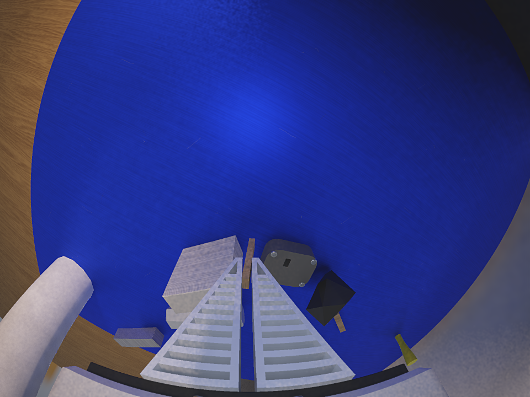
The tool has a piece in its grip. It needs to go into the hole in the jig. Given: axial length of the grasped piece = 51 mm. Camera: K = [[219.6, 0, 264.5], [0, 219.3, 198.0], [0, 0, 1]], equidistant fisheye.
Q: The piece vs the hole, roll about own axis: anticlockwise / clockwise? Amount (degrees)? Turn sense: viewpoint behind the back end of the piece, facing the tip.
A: Hard to tell from this view: probably between 2° anticlockwise and 35° anticlockwise. I'd look again from closer, or from another side.

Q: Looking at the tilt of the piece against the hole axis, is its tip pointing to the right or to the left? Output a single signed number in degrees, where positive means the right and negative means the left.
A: 5

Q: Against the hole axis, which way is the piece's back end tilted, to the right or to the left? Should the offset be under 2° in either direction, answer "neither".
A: Left

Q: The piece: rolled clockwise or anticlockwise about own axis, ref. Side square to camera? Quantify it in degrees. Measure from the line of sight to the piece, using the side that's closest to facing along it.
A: Unclear from this view: probably between 12° clockwise and 20° anticlockwise. I'd look again from closer, or from another side.

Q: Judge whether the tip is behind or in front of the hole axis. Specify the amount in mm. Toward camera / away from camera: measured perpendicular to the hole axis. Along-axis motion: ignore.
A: 31.8 mm in front

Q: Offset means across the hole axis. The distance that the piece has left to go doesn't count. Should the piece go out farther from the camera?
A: Yes
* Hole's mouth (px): (286, 262)
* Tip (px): (252, 242)
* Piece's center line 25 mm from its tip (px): (249, 260)
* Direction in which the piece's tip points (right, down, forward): [0.04, -0.33, 0.94]
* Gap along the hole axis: 7.2 mm
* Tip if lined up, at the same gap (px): (288, 267)
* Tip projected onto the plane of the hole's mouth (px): (252, 238)
